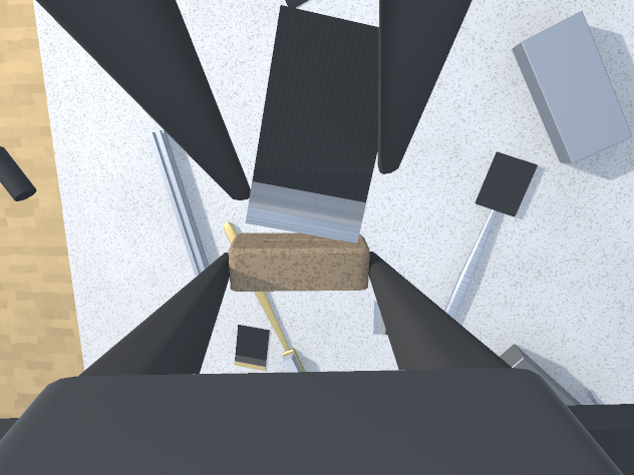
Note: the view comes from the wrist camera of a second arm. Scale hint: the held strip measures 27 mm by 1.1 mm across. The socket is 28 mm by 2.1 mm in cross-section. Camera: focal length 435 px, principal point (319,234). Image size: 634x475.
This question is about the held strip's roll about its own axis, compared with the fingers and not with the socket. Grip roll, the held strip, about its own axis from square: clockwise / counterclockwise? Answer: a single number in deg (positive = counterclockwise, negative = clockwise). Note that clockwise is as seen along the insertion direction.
1
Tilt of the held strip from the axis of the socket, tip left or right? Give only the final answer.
Left
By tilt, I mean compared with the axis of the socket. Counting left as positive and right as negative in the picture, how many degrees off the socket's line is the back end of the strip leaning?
-11°
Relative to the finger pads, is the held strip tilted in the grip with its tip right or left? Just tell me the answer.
Left
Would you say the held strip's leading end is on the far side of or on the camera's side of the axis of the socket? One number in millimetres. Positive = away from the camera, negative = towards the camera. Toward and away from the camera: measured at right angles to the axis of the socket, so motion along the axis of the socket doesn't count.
-57
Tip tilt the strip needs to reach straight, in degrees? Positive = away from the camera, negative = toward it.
+4°
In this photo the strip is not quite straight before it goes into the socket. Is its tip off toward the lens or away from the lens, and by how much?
Toward the lens, 4°
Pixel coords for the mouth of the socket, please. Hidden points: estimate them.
(301,240)
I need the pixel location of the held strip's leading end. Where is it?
(302,232)
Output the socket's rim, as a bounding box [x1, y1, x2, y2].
[264, 239, 339, 241]
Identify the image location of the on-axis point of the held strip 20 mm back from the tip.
(318,149)
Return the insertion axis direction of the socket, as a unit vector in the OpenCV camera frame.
[-0.01, 0.95, 0.30]
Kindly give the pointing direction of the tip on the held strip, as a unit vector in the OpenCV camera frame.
[-0.19, 0.96, 0.23]
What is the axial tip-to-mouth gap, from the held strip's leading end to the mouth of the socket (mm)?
20
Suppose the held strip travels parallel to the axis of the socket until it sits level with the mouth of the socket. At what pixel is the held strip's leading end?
(302,310)
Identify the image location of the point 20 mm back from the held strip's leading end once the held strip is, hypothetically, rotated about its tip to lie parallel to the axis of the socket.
(301,147)
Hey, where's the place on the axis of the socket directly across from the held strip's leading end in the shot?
(301,187)
